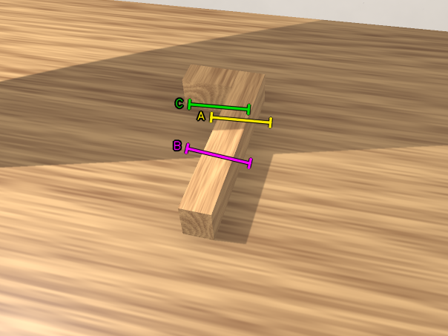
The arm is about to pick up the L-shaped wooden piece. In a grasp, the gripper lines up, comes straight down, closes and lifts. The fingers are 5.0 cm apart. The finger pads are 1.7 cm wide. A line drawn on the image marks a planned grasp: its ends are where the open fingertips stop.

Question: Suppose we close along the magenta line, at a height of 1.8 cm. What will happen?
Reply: It's held firmly, and lifts cleanly.
